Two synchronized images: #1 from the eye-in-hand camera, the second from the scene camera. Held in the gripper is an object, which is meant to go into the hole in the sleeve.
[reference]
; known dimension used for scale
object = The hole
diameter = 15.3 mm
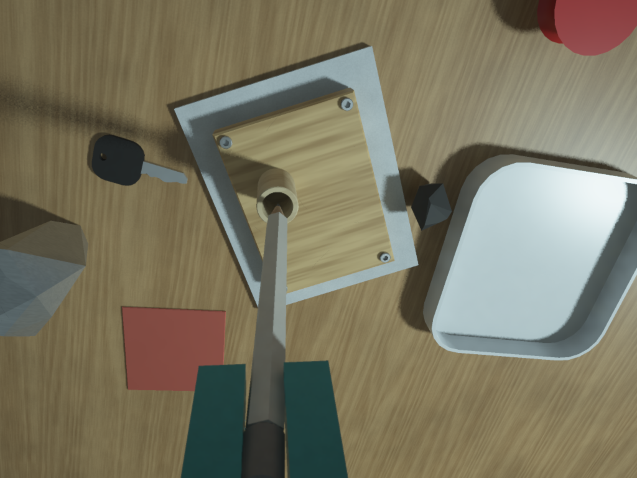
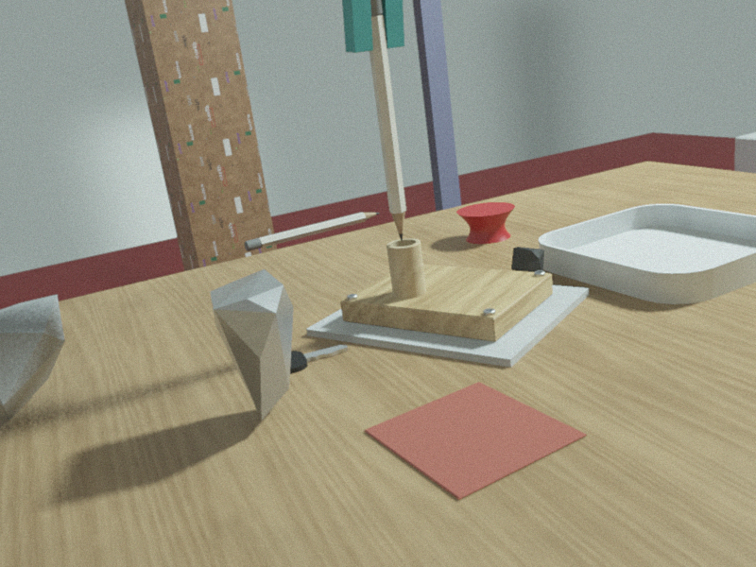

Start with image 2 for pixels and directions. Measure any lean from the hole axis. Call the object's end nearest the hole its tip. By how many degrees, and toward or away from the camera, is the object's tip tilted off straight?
4.5 degrees, away from the camera.
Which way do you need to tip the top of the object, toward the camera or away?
away
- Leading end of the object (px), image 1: [278, 204]
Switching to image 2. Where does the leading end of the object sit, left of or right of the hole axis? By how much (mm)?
0.8 mm left
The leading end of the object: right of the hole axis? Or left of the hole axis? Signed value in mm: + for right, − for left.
-0.8
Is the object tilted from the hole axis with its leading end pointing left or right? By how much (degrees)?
0.2 deg left
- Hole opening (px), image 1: [277, 206]
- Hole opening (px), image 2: [403, 243]
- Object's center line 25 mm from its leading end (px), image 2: [396, 199]
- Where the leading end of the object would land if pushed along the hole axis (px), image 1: [278, 203]
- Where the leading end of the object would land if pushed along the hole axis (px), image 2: [401, 242]
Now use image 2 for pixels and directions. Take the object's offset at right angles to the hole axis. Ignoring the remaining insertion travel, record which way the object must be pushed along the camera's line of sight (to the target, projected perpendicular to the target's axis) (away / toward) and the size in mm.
Toward, 1.5 mm
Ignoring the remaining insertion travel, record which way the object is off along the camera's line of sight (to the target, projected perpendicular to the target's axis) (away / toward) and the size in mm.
Away, 1.5 mm
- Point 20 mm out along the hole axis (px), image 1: [278, 223]
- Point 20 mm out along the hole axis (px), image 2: [399, 210]
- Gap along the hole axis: 1.4 mm
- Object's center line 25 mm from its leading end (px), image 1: [276, 228]
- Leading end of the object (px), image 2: [401, 240]
